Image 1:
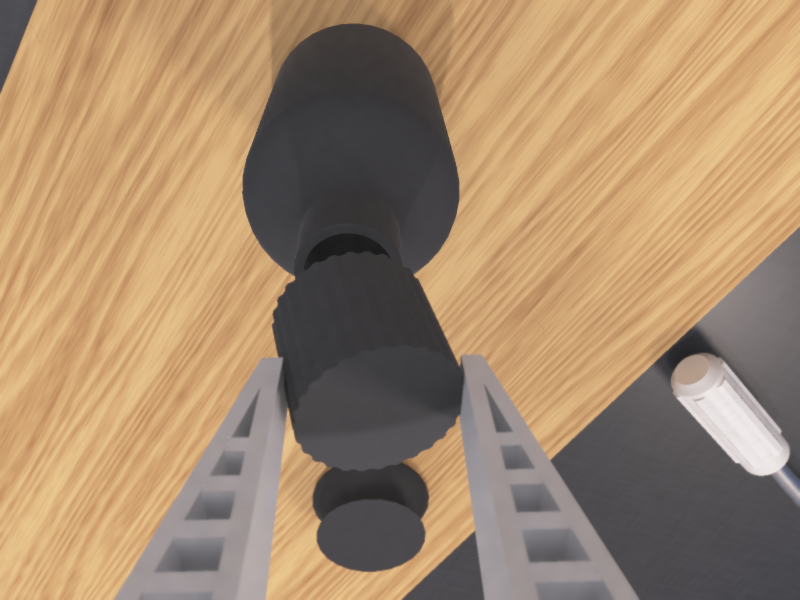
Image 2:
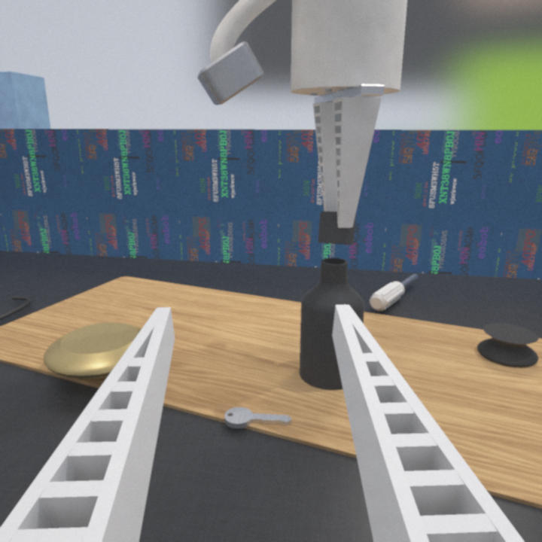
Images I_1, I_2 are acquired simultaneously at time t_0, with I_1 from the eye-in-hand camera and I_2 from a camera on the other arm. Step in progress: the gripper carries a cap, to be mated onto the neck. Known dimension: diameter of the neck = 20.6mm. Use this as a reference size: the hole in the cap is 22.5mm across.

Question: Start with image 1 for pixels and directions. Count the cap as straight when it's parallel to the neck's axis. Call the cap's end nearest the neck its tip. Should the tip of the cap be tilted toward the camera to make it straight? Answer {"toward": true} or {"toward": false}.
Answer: {"toward": false}
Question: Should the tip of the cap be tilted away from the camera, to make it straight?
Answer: Yes
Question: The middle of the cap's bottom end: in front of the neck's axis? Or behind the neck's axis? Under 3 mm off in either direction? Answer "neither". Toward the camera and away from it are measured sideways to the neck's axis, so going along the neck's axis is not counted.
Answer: neither
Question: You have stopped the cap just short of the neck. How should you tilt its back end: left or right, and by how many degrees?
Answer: Left, 13°
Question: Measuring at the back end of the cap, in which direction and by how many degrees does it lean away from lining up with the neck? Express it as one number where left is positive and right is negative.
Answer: -13°
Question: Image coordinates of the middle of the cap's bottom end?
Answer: (349, 315)
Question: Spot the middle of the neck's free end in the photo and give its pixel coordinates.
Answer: (348, 273)
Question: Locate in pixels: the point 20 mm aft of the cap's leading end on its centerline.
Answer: (377, 398)
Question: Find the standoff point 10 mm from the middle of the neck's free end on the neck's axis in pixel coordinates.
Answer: (347, 301)
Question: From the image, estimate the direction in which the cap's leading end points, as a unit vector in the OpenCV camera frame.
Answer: [-0.26, -0.62, 0.74]
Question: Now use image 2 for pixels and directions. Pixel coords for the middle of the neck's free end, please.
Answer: (334, 261)
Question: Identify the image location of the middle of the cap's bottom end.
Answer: (335, 243)
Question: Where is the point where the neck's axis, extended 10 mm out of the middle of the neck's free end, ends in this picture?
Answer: (335, 248)
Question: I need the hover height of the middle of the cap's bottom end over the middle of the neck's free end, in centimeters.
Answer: 1.4 cm
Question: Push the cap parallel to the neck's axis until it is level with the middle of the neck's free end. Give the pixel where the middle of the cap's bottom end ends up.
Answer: (334, 260)
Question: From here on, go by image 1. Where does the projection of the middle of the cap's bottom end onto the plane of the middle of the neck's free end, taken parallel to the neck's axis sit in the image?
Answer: (351, 275)
